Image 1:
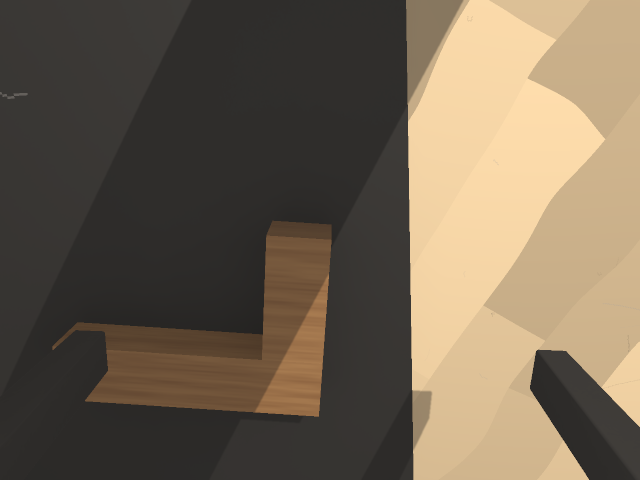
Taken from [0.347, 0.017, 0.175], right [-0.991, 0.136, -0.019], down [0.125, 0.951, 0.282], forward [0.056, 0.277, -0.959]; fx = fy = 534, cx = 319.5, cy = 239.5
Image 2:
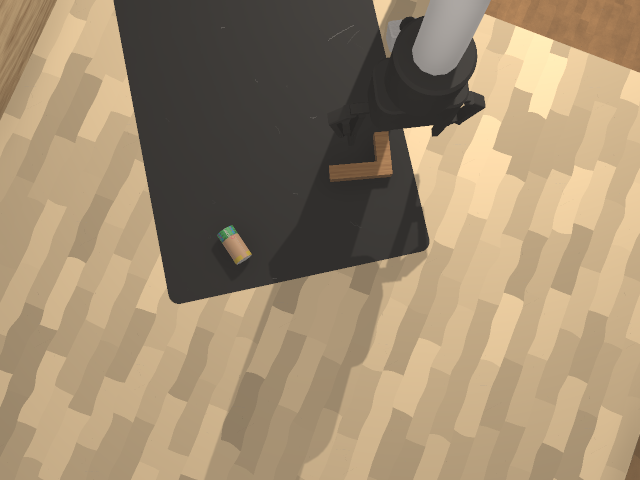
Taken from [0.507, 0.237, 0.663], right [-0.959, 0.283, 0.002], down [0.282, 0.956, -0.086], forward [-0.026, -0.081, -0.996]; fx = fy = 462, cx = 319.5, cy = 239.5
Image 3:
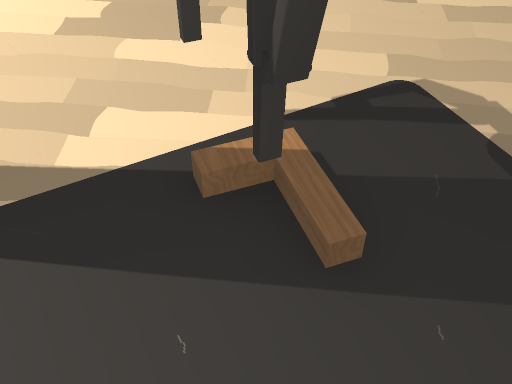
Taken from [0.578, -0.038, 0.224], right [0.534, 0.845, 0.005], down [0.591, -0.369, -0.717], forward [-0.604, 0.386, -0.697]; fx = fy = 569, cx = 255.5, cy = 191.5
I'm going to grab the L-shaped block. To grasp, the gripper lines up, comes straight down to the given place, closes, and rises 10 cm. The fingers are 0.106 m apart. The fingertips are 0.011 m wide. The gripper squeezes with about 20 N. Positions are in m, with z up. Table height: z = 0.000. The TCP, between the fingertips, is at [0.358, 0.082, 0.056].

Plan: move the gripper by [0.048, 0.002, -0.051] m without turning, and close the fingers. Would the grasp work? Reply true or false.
true

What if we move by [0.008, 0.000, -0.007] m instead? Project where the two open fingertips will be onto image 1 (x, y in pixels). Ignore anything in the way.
[87, 341] and [491, 359]

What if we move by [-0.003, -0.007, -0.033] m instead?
[153, 278] and [503, 293]

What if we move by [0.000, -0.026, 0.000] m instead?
[79, 254] and [529, 272]
